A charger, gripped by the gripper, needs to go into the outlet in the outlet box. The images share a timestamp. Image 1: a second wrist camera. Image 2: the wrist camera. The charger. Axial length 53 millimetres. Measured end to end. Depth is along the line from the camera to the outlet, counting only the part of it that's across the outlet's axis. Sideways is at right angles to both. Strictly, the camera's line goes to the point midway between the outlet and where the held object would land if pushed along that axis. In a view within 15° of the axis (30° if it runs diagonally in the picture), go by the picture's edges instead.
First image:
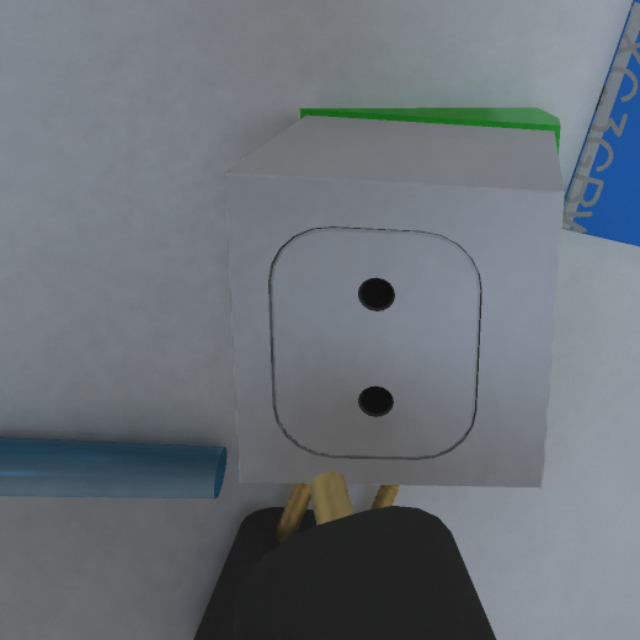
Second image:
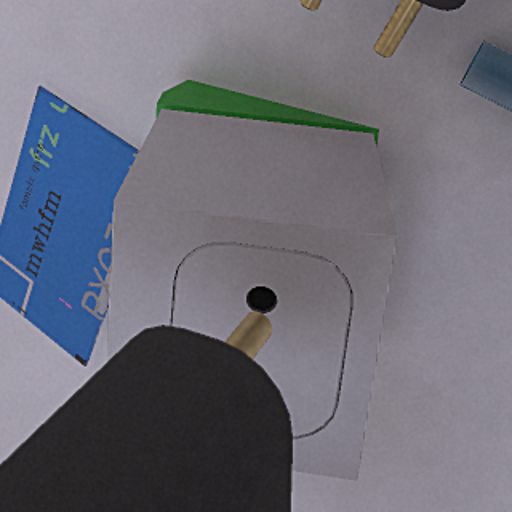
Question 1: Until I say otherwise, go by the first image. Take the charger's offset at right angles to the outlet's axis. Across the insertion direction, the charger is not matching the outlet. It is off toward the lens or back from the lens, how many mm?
Back from the lens, 14.0 mm.
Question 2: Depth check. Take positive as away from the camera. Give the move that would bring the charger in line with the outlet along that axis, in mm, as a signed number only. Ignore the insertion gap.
-14.0
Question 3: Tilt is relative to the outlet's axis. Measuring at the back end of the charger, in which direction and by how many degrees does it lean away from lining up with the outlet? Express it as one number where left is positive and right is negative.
-21°
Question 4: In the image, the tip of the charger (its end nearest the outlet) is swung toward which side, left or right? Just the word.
left
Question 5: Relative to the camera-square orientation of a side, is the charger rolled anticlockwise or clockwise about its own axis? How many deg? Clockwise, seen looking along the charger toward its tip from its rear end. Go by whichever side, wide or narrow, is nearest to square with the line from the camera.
4 degrees clockwise
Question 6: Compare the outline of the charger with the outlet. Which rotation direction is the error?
Counterclockwise
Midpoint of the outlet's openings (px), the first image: (376,349)
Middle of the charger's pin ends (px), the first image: (335,541)
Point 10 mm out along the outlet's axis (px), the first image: (364,381)
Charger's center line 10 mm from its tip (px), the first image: (348,597)
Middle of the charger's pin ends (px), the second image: (258,382)
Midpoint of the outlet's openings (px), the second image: (256,343)
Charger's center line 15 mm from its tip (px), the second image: (209,453)
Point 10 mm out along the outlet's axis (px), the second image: (253,382)
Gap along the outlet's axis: 26.6 mm
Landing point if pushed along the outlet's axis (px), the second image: (267,276)
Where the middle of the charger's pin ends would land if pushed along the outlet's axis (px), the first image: (372,428)
